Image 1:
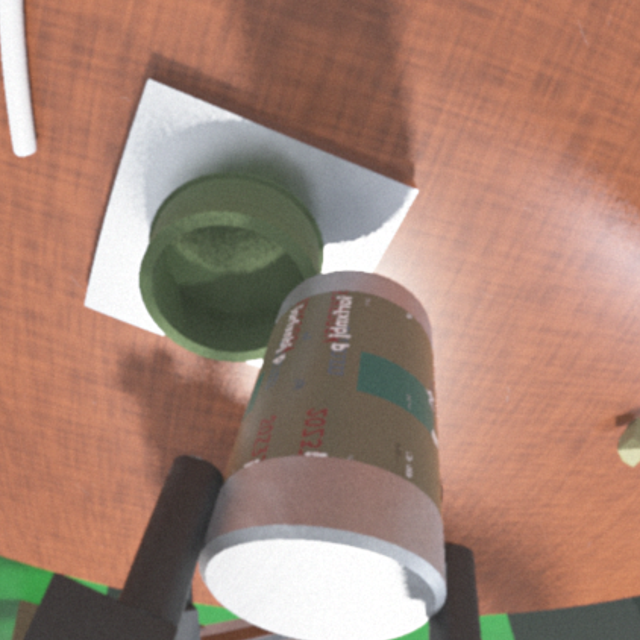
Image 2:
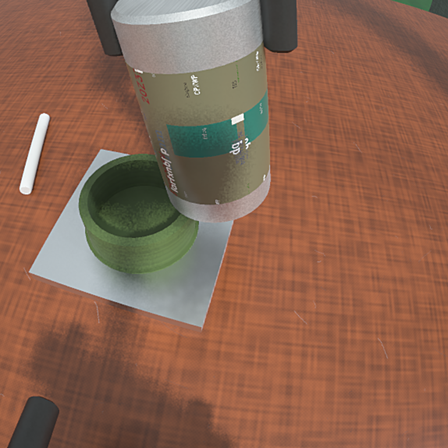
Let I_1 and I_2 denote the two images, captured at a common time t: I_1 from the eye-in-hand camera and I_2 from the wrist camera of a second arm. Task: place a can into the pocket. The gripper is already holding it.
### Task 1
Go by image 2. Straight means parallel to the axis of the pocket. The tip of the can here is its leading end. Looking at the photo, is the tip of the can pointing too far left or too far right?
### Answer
It's pointing too far right.
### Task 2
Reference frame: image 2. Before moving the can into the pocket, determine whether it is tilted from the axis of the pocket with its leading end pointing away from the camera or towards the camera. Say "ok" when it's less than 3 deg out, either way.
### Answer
Towards
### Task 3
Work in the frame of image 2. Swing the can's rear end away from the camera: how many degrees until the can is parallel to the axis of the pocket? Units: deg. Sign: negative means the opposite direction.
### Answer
-4
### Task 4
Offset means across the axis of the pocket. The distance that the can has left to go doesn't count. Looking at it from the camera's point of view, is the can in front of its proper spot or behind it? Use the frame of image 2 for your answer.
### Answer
front
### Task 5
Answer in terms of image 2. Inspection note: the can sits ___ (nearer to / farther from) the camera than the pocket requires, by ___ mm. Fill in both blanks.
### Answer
Nearer to, 5 mm
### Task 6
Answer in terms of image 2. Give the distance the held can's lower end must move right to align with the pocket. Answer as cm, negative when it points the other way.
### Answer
-4.2
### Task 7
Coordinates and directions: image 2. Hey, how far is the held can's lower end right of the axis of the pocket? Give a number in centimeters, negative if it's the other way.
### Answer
4.2
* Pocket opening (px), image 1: (227, 293)
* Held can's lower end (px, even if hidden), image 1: (354, 333)
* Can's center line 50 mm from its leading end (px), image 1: (338, 445)
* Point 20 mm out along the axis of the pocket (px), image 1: (221, 333)
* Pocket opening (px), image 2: (136, 195)
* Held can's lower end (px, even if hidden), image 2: (218, 184)
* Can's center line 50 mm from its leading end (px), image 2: (203, 98)
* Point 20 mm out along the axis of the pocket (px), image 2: (131, 169)
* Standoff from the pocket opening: 1.1 cm
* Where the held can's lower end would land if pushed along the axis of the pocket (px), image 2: (217, 199)
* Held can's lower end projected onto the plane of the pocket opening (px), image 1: (351, 311)
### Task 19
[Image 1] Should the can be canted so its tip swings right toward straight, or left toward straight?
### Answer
Left
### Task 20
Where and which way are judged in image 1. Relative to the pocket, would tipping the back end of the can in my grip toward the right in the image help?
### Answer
Yes
